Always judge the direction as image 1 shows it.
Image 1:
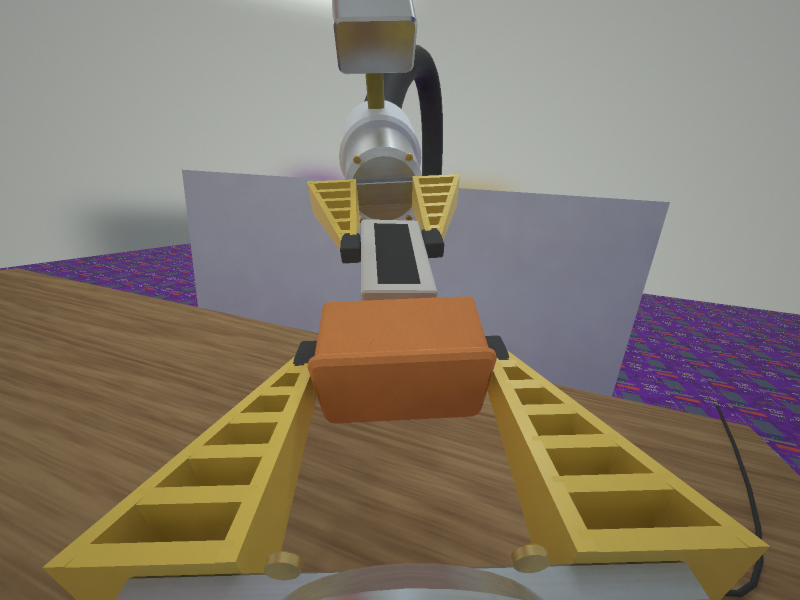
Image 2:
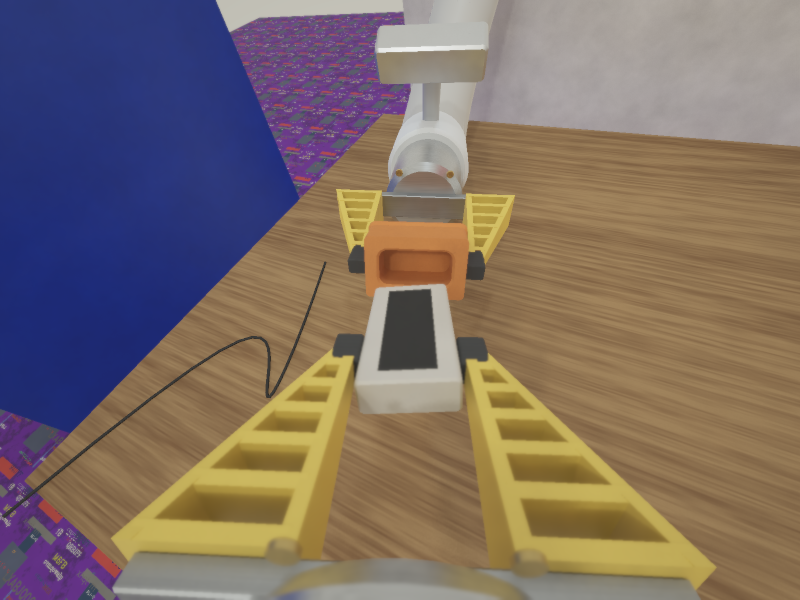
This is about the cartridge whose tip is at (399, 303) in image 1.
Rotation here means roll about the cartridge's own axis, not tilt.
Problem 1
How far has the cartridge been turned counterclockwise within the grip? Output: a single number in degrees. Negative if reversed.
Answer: -5
